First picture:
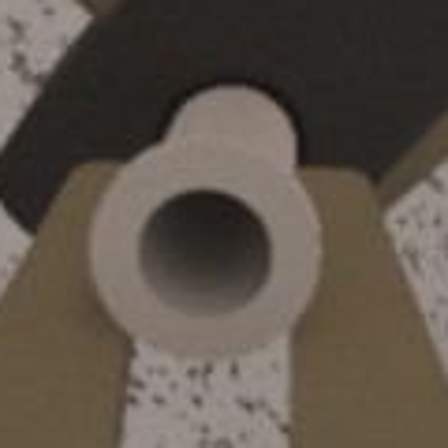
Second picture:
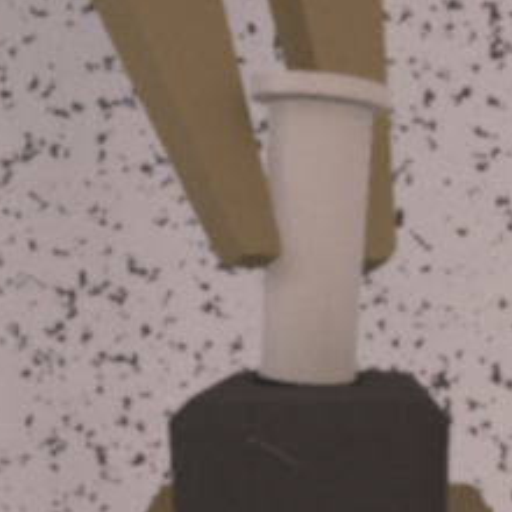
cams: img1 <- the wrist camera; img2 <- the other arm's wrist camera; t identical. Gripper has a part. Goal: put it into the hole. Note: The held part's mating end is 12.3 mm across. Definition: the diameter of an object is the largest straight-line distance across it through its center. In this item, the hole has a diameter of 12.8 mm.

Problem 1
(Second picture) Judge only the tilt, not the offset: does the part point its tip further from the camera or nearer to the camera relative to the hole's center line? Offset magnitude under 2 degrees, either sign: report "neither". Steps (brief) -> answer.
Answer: Tip at (307, 375)
30 mm back along its center line: (319, 121)
If it were straight, that would be at (303, 123)
The difference has a component of 3.6 px nearer to the camera
At about 1.72 px/mm, that's 3.6 / 1.72 = 2.1 mm
Its rear end leans asin(2.1 / 30) = 4° that way, so its tip points further from the camera
Answer: further
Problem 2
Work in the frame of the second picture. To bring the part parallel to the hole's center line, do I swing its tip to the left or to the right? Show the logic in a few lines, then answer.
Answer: Tip at (307, 375)
30 mm back along its center line: (319, 121)
If it were straight, that would be at (303, 123)
The difference has a component of 16.8 px to the right
At about 8.37 px/mm, that's 16.8 / 8.37 = 2.0 mm
Its rear end leans asin(2.0 / 30) = 4° that way, so its tip points to the left
Answer: right
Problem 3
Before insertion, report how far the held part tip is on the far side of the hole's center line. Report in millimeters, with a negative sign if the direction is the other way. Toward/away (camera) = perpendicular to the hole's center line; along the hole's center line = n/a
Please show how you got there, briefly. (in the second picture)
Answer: The second picture: tip at (307, 375), hole at (307, 381)
The first picture: tip at (231, 150), hole at (231, 147)
Let g be the gap along the axis, d the offset away from the second picture's camera, and s the offset to the right in the second picture
s ≈ 0.0 mm
In the second picture it looks 0.7 mm out along the axis: 1.0 g + 0.09 d = 0.7
In the first picture it looks 0.2 mm out along the axis: 0.32 g + 0.83 d - 0.46 s = 0.2
Solving: g = 0.7 mm, d = 0.0 mm
Answer: 0.0
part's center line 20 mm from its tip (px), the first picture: (217, 204)
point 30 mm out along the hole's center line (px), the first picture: (213, 271)
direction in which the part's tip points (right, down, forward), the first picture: [-0.02, -0.28, 0.96]
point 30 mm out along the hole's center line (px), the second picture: (303, 130)
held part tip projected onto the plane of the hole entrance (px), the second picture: (307, 381)
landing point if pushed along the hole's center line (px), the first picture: (232, 147)
